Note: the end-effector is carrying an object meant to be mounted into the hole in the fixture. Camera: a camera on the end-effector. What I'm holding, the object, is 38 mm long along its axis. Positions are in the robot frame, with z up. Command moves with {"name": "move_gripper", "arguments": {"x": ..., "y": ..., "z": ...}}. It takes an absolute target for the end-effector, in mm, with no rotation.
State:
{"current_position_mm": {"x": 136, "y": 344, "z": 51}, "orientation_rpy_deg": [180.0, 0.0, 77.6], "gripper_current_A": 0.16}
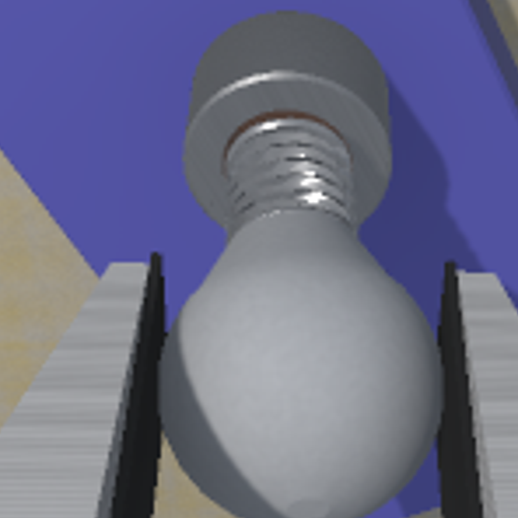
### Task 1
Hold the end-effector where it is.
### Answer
{"name": "move_gripper", "arguments": {"x": 136, "y": 344, "z": 51}}
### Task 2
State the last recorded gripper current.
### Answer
0.16 A
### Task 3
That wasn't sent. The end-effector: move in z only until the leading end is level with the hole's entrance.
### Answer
{"name": "move_gripper", "arguments": {"x": 136, "y": 344, "z": 48}}
